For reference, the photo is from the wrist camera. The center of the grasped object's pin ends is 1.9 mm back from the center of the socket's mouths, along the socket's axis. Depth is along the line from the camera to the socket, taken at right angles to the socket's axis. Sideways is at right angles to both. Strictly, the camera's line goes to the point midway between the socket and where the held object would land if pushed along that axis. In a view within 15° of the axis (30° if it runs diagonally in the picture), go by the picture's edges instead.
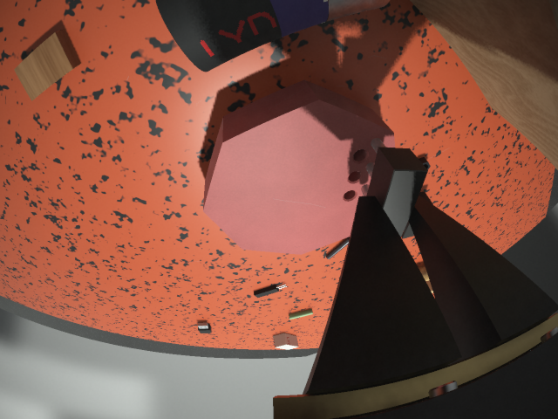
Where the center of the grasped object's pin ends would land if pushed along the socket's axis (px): (369, 164)
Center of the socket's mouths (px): (355, 177)
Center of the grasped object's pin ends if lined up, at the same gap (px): (356, 180)
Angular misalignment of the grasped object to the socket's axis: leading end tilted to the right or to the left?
Right
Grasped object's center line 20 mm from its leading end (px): (386, 194)
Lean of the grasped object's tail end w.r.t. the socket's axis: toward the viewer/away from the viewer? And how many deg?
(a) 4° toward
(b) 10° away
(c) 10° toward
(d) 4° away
c
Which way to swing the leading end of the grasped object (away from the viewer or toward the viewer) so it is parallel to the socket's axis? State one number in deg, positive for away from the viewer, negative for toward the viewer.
-10
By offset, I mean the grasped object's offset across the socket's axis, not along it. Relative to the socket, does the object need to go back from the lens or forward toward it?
Back from the lens, 2.8 mm.
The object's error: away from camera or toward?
Toward the camera.
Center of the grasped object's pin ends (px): (370, 166)
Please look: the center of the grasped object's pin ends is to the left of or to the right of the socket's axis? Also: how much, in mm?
8.7 mm right
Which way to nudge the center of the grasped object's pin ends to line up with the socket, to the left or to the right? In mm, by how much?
8.7 mm left
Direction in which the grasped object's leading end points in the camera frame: [-0.03, -0.66, 0.75]
